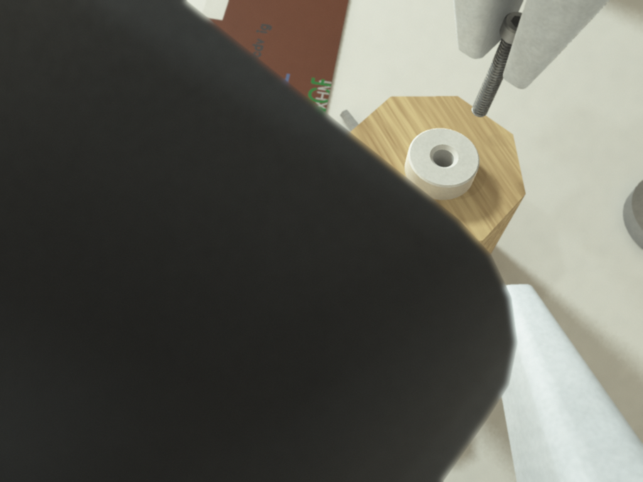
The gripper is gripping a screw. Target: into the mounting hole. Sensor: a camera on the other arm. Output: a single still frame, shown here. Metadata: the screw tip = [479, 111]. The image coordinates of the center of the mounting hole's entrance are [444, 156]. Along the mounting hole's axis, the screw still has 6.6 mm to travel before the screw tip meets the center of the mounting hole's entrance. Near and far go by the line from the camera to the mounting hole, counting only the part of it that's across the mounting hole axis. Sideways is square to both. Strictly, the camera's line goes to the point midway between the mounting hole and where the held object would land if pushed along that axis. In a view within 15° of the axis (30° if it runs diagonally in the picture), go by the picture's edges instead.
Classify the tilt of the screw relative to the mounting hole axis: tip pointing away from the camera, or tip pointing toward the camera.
away
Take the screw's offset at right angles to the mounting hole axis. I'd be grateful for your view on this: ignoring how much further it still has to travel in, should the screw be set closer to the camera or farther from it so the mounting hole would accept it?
closer
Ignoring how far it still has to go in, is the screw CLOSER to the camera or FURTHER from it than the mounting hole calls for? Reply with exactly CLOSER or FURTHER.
FURTHER
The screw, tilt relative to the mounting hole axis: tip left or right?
left
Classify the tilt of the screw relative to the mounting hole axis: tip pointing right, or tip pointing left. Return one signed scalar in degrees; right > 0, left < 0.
-2
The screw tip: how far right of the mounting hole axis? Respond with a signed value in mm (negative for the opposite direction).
4.3
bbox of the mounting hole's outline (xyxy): [433, 147, 454, 165]
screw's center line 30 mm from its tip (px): [518, 23]
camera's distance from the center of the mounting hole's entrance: 17.3 cm
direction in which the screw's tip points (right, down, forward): [-0.06, 0.43, 0.90]
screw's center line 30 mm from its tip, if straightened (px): [514, 19]
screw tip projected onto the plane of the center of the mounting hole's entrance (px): [472, 127]
